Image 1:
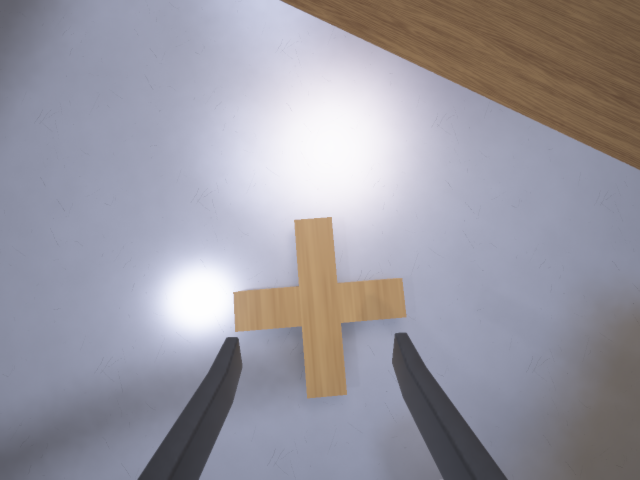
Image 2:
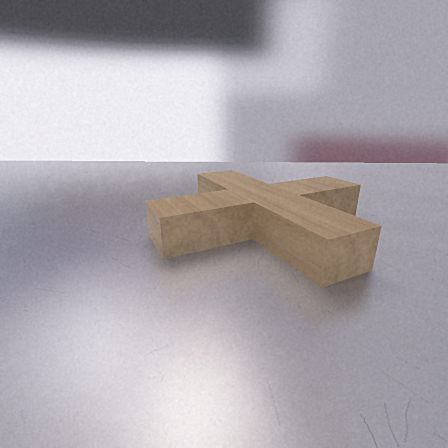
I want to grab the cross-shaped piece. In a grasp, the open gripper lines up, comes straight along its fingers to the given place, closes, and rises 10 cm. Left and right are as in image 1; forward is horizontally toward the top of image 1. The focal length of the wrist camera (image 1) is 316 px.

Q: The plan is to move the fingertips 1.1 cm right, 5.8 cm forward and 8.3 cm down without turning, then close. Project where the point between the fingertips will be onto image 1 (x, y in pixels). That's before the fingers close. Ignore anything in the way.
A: (333, 233)

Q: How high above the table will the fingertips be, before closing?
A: 5.4 cm

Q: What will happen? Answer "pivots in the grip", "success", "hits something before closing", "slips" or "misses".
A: misses

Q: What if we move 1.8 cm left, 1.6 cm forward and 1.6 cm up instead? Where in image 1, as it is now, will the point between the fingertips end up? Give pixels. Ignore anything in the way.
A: (266, 314)

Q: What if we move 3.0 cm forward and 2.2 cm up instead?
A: (317, 275)
